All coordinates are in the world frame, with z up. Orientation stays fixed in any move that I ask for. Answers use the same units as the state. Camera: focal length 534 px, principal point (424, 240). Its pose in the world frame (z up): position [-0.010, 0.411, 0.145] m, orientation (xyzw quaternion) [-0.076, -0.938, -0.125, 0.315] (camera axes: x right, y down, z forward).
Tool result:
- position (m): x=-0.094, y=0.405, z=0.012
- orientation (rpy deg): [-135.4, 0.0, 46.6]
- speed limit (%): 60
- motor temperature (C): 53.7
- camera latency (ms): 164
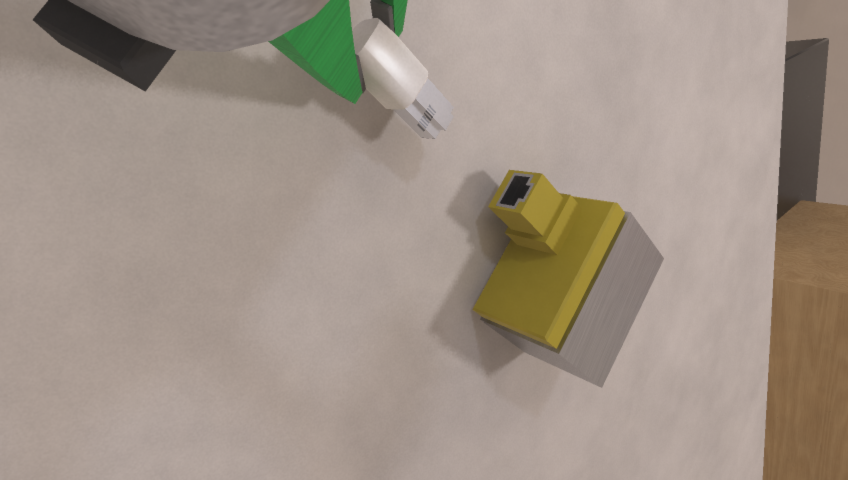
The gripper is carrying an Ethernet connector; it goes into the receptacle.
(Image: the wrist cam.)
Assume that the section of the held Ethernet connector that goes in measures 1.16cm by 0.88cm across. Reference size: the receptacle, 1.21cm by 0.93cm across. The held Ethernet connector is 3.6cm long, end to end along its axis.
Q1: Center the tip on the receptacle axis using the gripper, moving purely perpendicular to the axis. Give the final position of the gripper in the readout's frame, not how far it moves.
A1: x=-0.096, y=0.402, z=0.012
